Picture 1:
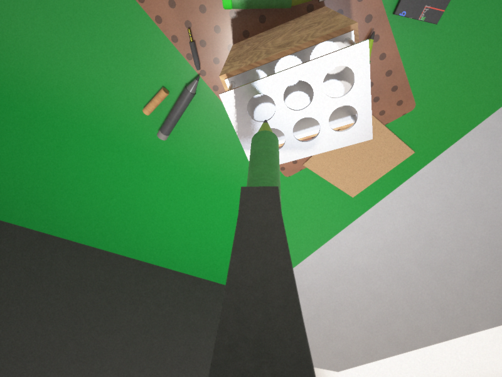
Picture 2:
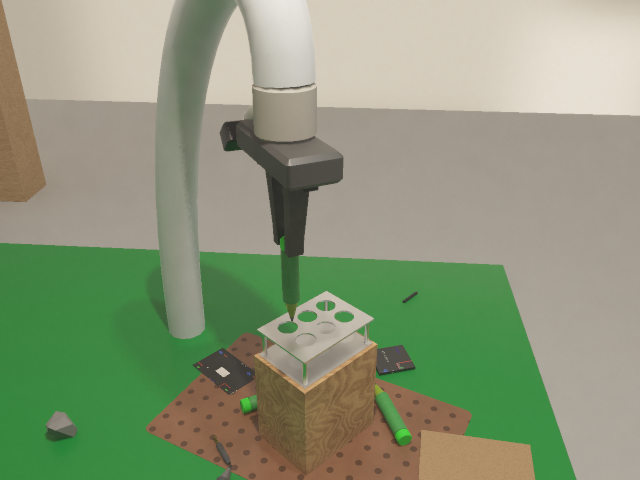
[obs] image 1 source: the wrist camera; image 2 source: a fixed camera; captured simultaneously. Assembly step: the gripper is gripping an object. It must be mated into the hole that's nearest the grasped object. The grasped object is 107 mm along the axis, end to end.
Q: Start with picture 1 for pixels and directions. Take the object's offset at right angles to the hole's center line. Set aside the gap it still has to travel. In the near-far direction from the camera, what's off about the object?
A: It's too far from the camera.
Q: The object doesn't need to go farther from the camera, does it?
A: No, it doesn't.
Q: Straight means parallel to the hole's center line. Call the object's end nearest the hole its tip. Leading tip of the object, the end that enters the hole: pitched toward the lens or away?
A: Toward the lens
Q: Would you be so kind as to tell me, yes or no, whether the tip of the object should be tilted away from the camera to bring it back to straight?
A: Yes
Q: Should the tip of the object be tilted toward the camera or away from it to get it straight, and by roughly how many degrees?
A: Away from the camera, 2°
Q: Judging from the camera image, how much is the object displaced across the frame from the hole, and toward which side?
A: 3.4 mm toward the right
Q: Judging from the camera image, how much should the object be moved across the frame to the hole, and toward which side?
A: 3.4 mm toward the left
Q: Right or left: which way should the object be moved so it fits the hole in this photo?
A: left
